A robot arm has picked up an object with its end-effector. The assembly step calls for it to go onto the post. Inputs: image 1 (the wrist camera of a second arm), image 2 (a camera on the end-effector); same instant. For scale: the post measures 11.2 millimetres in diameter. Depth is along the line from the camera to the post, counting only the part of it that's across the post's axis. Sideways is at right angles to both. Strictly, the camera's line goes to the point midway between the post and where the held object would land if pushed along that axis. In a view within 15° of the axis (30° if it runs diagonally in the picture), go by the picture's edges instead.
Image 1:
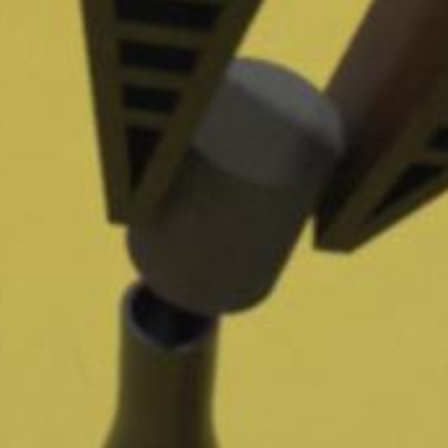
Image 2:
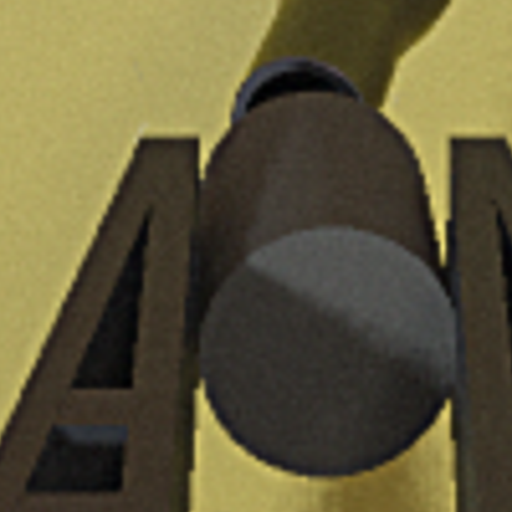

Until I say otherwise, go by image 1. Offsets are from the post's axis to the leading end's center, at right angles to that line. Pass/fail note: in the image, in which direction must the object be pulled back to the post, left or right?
Left

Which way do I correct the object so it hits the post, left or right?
left

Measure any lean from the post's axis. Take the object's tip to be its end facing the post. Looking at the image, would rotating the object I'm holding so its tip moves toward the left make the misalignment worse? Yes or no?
Yes
